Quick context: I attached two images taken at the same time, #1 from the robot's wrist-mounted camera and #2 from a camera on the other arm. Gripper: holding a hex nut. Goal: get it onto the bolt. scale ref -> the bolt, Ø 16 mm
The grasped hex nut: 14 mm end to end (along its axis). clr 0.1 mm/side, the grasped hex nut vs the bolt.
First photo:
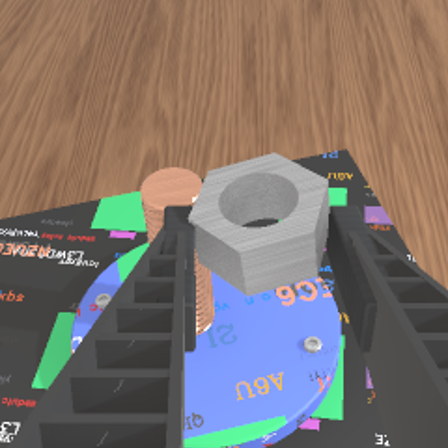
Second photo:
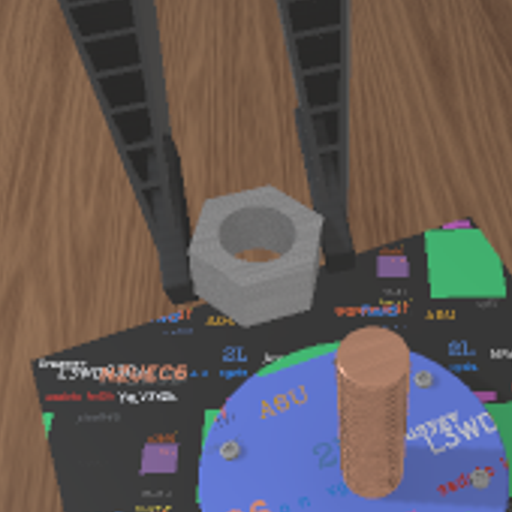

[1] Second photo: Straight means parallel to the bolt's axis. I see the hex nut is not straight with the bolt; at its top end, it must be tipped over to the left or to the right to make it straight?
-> It must be tipped to the left.

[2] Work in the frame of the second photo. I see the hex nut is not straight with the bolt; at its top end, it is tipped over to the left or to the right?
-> It is tipped to the right.

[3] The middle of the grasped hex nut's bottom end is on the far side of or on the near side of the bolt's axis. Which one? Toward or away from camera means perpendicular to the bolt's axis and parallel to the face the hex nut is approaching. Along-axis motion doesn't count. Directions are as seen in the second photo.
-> Far side

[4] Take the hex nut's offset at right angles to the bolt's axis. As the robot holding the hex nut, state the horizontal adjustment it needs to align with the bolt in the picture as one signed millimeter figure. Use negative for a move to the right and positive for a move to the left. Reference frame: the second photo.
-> -23 mm

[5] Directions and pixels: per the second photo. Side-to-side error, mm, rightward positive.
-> -23 mm
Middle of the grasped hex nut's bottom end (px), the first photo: [264, 244]
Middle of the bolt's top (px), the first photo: [171, 186]
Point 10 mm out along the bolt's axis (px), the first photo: [167, 154]
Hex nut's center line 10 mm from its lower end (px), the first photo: [260, 211]
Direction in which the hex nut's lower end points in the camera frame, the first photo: [0.17, 0.68, 0.71]
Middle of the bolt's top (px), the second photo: [373, 355]
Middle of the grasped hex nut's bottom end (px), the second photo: [257, 275]
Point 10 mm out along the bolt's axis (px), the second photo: [373, 326]
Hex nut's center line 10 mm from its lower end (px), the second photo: [257, 245]
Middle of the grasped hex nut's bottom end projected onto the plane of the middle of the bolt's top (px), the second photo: [259, 283]
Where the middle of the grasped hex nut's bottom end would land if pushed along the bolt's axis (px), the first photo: [264, 253]

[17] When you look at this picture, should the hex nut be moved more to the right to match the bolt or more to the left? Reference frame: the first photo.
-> left
